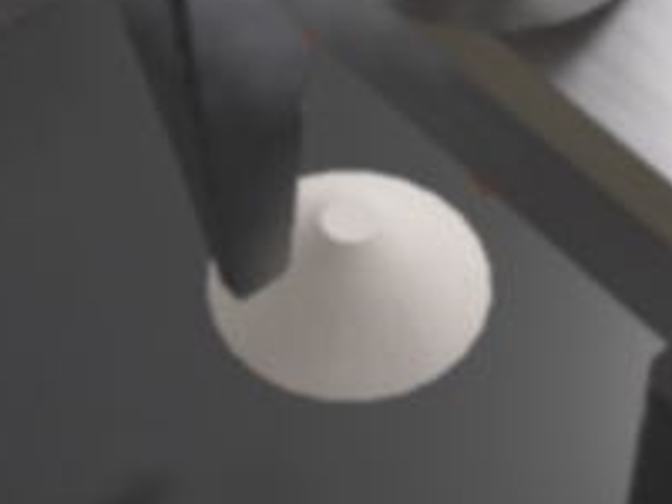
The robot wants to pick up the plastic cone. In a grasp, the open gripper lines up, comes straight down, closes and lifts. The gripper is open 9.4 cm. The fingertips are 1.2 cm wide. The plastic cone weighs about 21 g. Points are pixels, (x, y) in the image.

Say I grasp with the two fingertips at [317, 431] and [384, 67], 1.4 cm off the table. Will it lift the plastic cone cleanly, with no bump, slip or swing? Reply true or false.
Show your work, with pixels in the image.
Way in: clear.
The fingers overlap it by 0.7 cm from their tips.
They meet a corner or a slope.
That's too steep for friction to hold.
Answer: false
